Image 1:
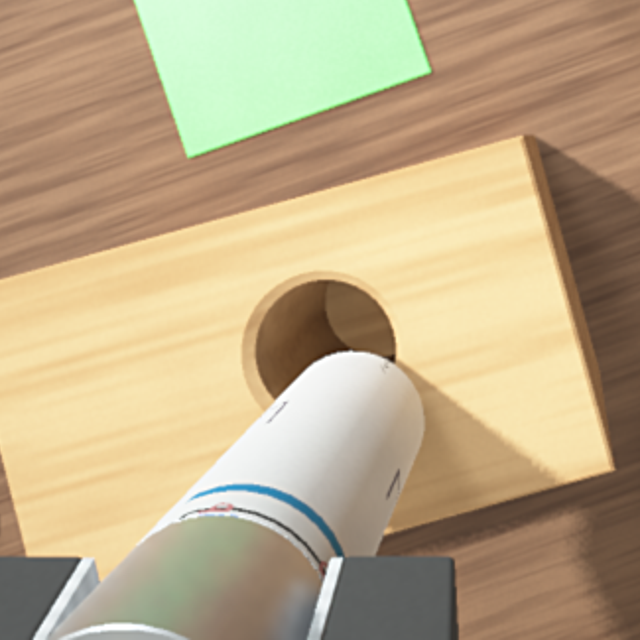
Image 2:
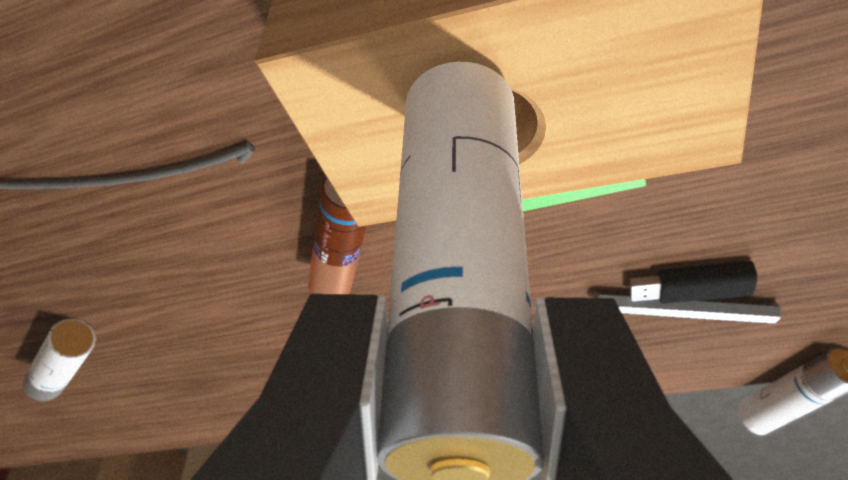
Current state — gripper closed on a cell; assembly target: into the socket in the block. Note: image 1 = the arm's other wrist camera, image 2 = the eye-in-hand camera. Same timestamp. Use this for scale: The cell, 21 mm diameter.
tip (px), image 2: [459, 105]
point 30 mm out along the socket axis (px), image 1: [254, 415]
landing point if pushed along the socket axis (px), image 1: [358, 416]

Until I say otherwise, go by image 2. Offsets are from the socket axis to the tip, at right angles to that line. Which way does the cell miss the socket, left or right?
left
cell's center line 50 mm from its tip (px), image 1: [228, 613]
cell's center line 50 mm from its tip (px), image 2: [459, 329]
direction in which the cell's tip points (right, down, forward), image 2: [0.03, -0.78, 0.62]
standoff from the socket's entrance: 3 mm
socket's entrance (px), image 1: [323, 353]
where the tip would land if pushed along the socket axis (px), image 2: [459, 97]
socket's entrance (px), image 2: [485, 132]
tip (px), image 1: [354, 421]
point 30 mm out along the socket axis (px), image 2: [489, 249]

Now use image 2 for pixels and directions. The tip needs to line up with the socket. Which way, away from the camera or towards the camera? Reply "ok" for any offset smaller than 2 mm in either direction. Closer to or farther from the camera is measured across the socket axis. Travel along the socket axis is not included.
away

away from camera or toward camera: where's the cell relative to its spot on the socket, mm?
toward camera, 10 mm

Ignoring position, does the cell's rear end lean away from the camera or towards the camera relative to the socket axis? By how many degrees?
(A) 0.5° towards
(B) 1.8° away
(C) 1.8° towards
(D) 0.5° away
C

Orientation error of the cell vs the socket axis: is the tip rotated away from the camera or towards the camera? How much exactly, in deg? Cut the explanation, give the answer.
away, 1.8°

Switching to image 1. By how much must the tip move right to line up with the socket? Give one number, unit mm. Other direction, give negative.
-5

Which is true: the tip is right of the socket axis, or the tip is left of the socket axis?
right

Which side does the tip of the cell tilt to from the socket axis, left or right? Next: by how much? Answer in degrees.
left, 0.1°
